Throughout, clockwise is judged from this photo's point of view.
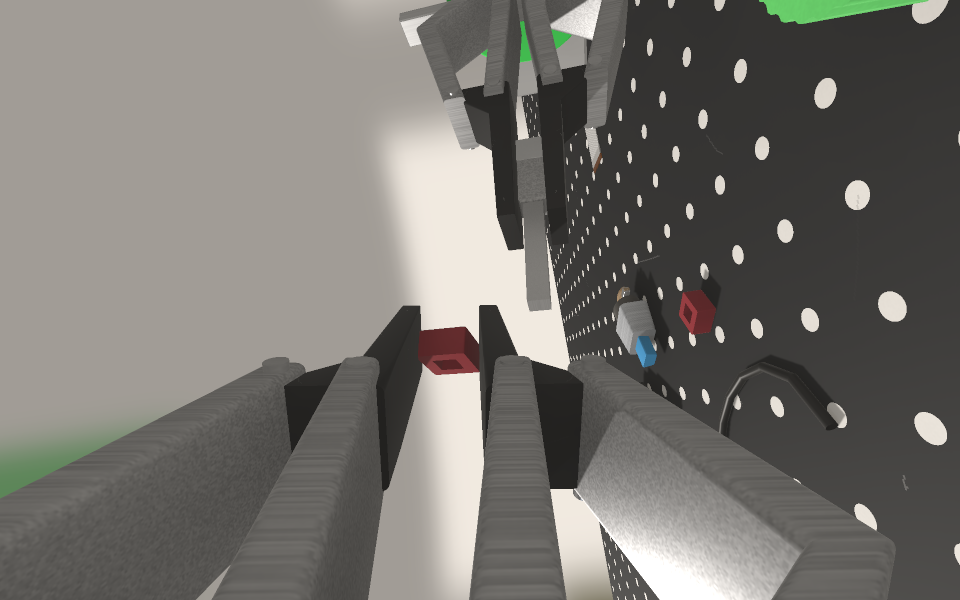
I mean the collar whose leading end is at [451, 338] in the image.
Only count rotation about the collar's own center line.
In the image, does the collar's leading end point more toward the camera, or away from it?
away
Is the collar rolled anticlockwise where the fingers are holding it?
yes
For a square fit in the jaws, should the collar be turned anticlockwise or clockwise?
clockwise
